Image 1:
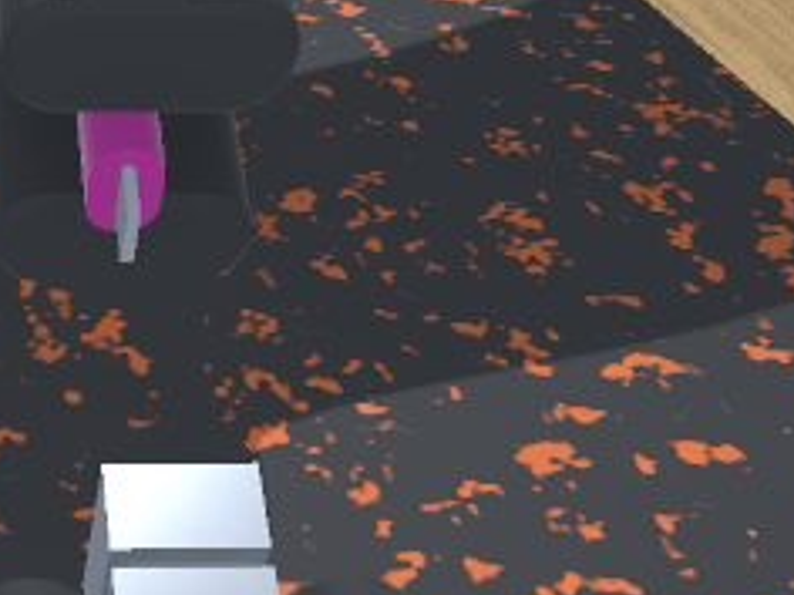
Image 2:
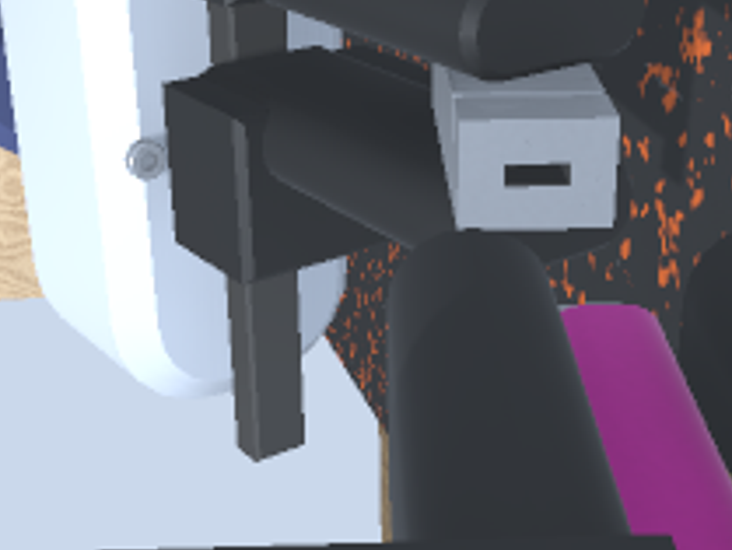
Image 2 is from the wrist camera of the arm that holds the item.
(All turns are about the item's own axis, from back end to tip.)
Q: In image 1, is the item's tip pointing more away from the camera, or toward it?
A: Toward
